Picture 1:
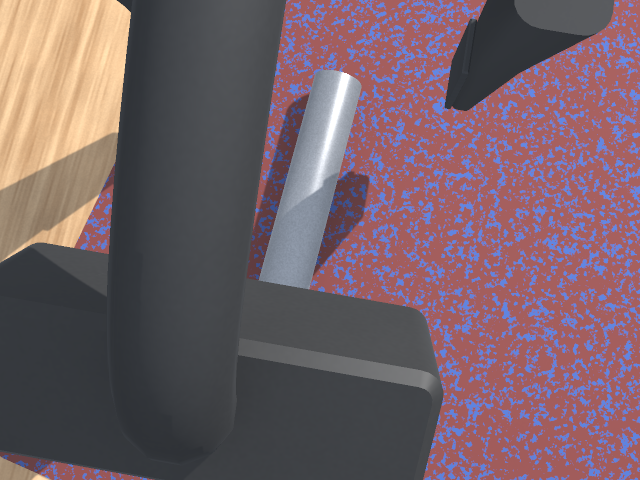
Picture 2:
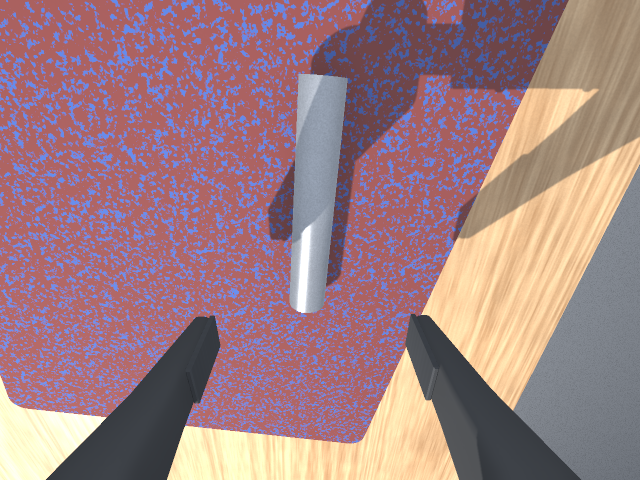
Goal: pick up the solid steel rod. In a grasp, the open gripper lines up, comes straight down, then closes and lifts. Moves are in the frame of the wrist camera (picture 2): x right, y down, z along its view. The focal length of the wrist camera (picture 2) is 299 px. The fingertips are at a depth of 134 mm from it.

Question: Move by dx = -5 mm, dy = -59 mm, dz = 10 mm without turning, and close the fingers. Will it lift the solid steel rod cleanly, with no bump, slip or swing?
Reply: Yes.
